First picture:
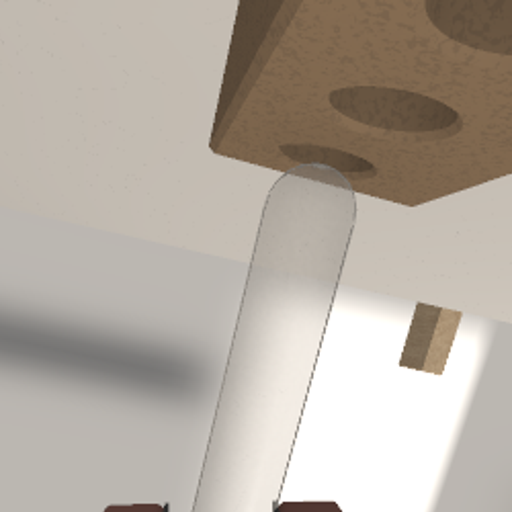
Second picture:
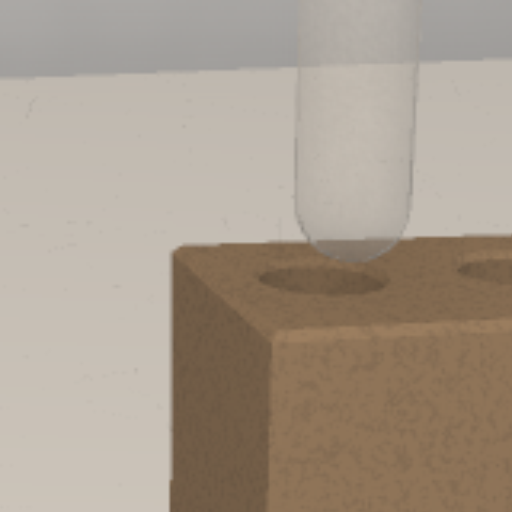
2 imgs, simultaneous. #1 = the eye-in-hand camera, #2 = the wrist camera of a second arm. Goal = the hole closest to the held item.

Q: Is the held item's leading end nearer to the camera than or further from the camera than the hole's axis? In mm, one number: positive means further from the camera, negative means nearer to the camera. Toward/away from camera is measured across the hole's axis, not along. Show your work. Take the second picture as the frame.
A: The second picture: tip at (350, 259), hole at (321, 276)
The first picture: tip at (321, 166), hole at (324, 162)
Let g be the gap along the axis, d the offset away from the second picture's camera, and s the offset to the right in the second picture
s ≈ 3.4 mm
In the second picture it looks 2.2 mm out along the axis: 0.97 g + 0.26 d = 2.2
In the first picture it looks -0.3 mm across the axis (right is positive): -0.83 d + 0.56 s = -0.3
Solving: g = 1.6 mm, d = 2.7 mm
So: 2.7
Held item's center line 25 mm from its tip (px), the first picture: (278, 333)
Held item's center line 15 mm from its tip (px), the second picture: (355, 133)
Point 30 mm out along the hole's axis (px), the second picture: (329, 17)
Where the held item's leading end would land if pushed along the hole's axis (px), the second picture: (349, 272)
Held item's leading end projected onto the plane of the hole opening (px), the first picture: (324, 154)
